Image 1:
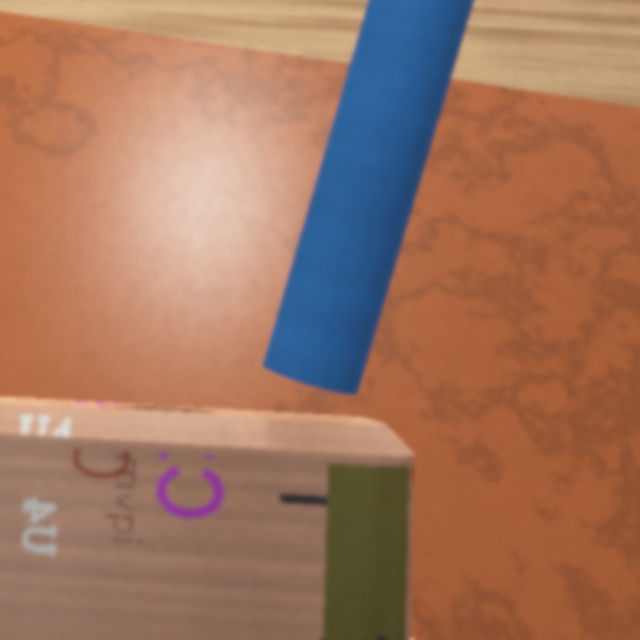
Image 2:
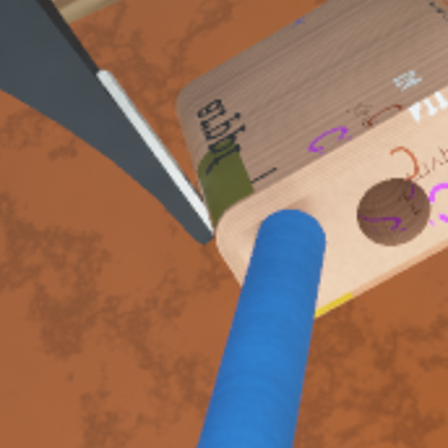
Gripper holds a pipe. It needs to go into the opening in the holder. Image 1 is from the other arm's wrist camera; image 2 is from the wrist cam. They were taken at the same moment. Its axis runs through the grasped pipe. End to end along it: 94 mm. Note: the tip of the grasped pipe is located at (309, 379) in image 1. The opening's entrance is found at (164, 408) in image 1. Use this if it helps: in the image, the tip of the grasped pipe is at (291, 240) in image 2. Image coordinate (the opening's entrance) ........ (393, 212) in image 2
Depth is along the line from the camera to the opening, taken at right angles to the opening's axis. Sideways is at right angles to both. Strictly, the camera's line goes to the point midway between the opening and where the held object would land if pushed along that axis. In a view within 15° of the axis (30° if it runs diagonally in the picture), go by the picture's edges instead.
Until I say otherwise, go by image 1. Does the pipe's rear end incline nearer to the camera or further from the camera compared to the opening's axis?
nearer
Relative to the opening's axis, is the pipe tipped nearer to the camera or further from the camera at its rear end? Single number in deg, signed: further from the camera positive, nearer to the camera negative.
-7
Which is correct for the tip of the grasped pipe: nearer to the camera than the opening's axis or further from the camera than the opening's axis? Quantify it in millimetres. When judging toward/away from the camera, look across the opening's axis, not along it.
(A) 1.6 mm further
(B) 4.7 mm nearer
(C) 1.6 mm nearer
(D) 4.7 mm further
B
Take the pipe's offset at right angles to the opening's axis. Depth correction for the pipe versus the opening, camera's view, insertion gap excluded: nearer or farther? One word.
farther
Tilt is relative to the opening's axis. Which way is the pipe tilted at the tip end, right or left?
Left
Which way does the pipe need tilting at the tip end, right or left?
Right
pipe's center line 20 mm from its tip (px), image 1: (371, 169)
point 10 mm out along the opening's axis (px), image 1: (169, 306)
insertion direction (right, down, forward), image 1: [-0.05, 0.99, -0.09]
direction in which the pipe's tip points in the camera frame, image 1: [-0.26, 0.96, 0.07]
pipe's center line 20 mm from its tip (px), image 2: (275, 311)
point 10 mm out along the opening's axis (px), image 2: (414, 245)
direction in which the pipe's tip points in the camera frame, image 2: [0.27, -0.32, 0.91]
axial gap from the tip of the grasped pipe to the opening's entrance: 3.7 mm
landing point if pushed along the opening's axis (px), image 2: (286, 228)
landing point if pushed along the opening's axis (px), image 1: (308, 419)
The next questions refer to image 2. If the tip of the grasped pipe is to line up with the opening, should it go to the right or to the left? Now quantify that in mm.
13.4 mm right
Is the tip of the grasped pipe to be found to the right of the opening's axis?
no
